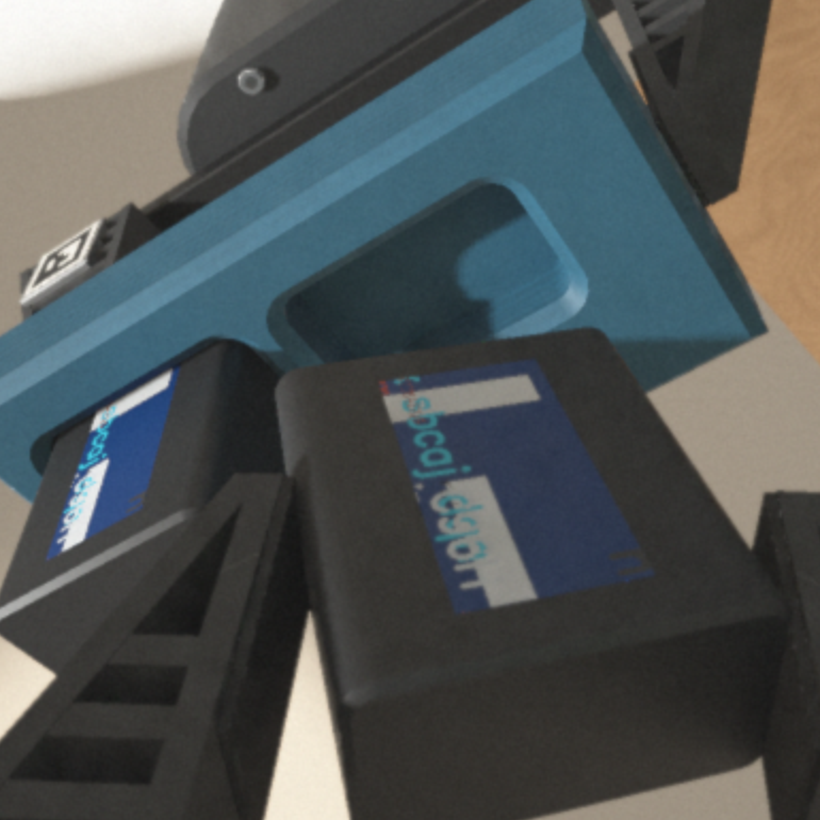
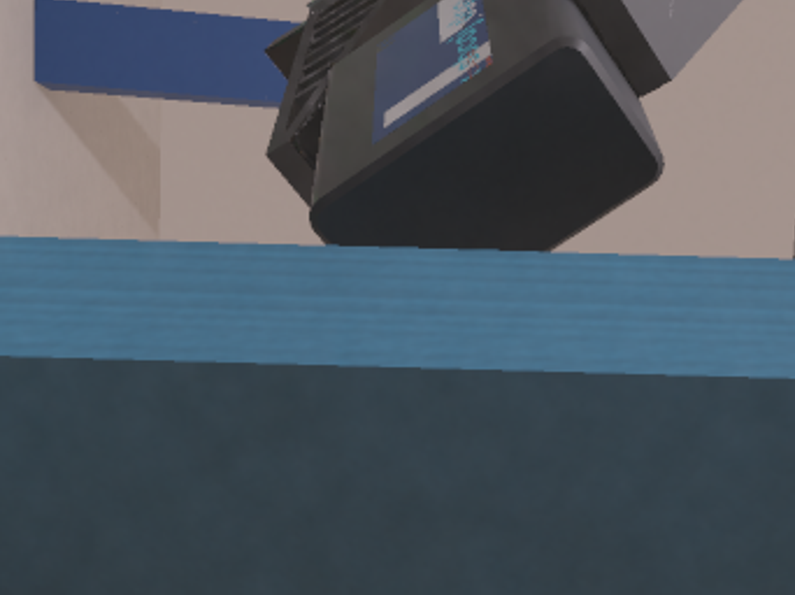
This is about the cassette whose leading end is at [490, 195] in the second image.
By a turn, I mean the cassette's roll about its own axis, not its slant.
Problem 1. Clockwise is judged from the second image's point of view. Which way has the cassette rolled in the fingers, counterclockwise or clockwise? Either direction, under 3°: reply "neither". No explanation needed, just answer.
neither
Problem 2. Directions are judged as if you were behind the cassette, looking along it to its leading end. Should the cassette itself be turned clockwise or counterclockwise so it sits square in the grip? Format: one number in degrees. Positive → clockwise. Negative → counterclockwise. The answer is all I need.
1
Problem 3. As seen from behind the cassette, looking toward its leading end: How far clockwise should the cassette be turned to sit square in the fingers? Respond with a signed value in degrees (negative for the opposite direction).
1
